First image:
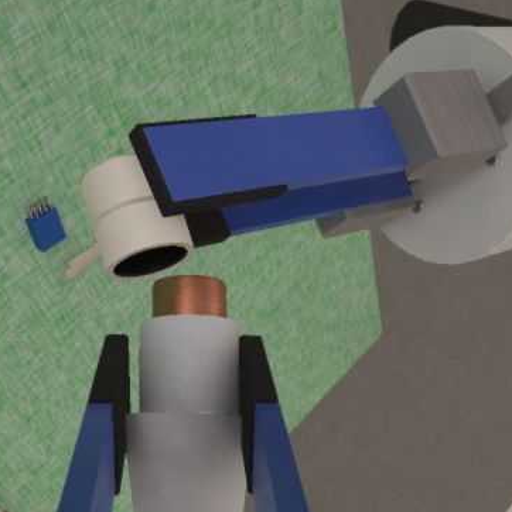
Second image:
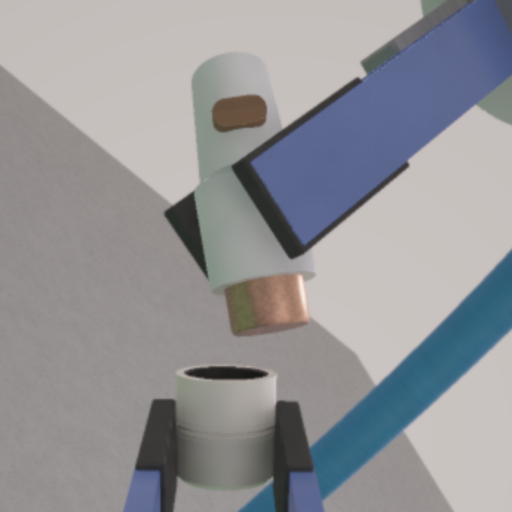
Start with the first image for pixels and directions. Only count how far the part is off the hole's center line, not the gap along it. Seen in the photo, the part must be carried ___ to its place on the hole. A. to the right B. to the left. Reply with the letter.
B
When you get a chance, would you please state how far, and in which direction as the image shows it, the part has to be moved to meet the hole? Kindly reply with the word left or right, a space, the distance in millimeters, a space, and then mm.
left 7 mm
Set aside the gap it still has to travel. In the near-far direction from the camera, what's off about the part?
It's too near the camera.
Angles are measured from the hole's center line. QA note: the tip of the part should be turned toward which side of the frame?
Left
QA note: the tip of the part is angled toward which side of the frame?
Right
